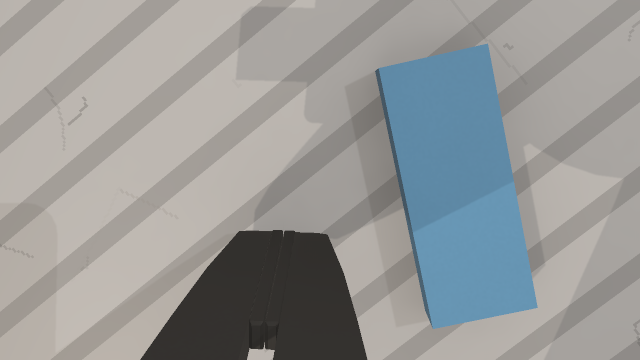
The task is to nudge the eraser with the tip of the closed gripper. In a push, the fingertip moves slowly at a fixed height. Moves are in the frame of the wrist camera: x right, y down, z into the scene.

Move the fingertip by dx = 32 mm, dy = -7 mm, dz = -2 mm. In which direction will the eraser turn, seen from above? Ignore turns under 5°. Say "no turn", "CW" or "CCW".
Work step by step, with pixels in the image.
The push goes from (283, 240) to (442, 205).
In the image, it goes mostly right.
The center of mass is at (454, 186).
The push's line passes below the center of mass.
Pushing right, below the center of mass, turns it counterclockwise.
Answer: CCW

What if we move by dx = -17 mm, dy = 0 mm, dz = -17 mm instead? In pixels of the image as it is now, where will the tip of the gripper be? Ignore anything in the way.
(183, 249)
